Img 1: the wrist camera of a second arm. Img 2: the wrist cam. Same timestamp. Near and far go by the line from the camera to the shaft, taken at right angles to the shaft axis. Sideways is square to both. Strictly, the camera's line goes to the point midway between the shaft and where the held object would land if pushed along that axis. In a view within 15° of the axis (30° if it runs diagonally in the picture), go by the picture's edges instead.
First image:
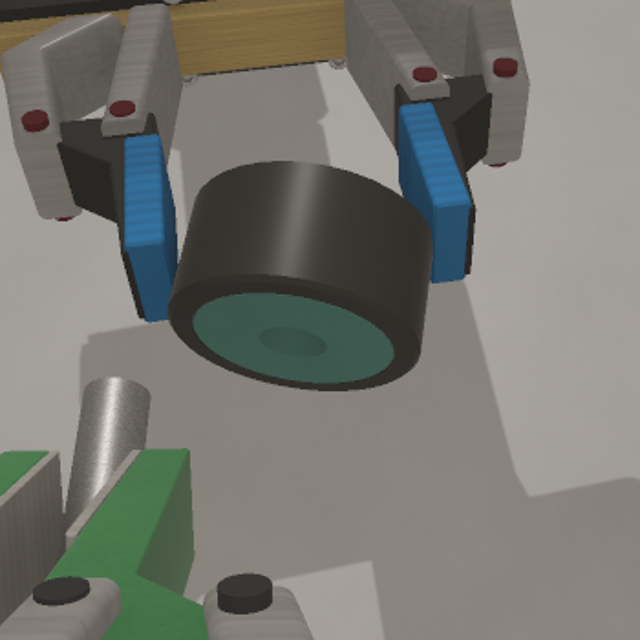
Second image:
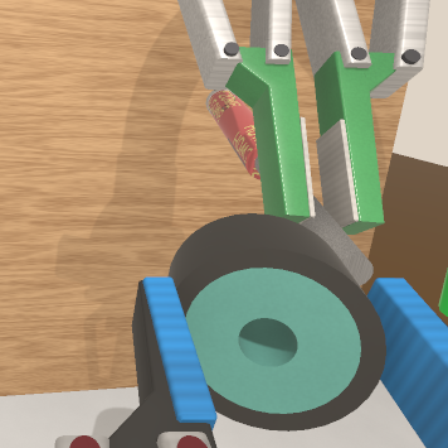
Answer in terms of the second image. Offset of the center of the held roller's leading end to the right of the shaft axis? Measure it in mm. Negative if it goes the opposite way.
-22.2
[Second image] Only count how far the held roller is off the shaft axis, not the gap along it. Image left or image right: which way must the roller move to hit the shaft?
Image right
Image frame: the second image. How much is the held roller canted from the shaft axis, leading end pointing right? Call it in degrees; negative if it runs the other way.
2
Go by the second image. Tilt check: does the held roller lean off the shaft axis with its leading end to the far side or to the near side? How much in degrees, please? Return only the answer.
14° to the far side
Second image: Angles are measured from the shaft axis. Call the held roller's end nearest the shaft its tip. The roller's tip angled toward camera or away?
away
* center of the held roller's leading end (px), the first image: [293, 342]
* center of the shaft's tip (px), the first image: [117, 395]
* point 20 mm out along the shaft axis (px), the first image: [131, 290]
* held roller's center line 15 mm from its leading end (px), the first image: [308, 261]
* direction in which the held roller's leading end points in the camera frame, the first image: [-0.14, 0.89, -0.43]
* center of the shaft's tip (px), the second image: [351, 272]
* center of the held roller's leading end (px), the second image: [253, 291]
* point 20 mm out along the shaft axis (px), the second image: [397, 331]
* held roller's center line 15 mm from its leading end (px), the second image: [263, 327]
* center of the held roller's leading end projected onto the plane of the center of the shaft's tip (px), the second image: [243, 266]
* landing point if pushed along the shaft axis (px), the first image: [292, 394]
